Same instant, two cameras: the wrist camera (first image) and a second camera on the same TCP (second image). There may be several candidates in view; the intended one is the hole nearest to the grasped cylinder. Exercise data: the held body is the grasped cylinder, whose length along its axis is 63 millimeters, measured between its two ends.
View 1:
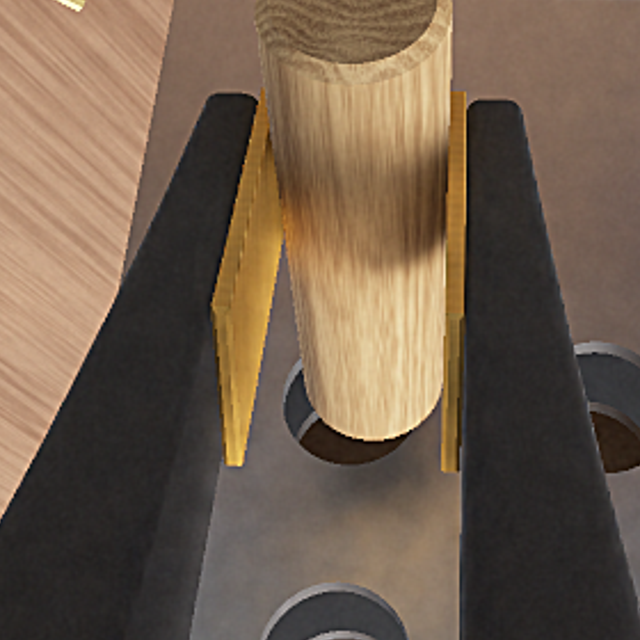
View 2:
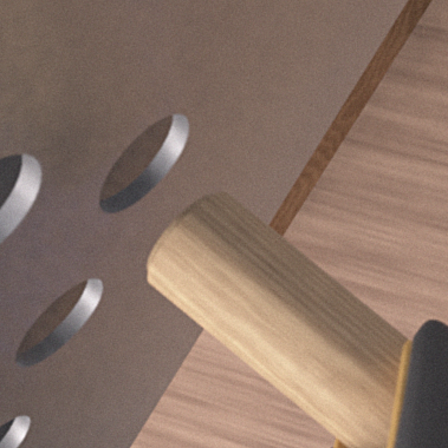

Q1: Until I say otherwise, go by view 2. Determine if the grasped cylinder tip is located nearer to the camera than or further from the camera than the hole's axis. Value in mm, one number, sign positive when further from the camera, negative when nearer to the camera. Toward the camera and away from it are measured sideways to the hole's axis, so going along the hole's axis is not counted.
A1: -0.3
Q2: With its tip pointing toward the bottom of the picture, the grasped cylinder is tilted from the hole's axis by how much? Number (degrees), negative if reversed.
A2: 0
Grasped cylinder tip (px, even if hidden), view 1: (374, 377)
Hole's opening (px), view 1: (351, 398)
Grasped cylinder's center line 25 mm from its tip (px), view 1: (367, 257)
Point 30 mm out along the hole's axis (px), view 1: (339, 261)
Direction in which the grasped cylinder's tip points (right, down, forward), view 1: [0.00, 0.66, 0.75]
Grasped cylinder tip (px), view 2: (183, 233)
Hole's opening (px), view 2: (145, 164)
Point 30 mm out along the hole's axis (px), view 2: (328, 313)
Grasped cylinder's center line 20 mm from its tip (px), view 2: (306, 334)
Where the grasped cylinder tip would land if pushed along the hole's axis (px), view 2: (125, 185)
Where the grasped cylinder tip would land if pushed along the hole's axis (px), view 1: (376, 417)
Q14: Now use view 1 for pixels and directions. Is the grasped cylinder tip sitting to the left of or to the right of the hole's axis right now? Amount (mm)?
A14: 2.6 mm right
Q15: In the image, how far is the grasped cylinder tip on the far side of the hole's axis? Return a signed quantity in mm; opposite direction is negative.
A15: -2.5
